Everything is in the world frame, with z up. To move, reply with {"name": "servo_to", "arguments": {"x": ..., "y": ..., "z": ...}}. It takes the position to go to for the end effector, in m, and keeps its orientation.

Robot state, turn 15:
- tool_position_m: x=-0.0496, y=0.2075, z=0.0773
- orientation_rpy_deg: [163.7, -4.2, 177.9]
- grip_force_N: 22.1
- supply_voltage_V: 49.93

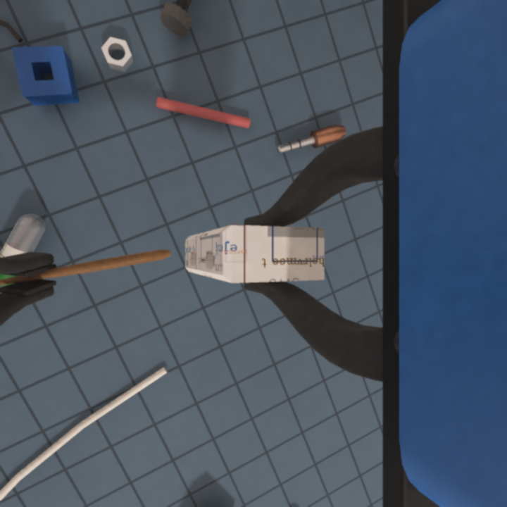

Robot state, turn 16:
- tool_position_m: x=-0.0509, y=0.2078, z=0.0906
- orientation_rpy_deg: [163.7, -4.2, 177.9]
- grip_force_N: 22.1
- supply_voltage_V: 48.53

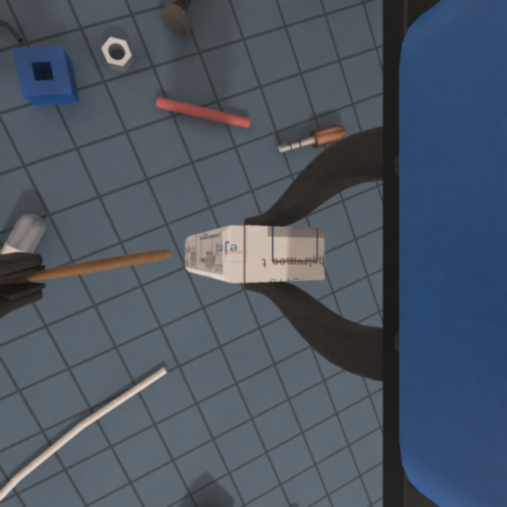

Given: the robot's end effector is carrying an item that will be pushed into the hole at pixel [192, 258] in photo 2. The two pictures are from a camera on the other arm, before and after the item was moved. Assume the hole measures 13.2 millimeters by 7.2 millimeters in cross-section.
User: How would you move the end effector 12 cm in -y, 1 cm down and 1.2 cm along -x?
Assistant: {"name": "servo_to", "arguments": {"x": -0.0629, "y": 0.0878, "z": 0.0806}}
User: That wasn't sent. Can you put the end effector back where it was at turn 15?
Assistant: {"name": "servo_to", "arguments": {"x": -0.0496, "y": 0.2075, "z": 0.0773}}
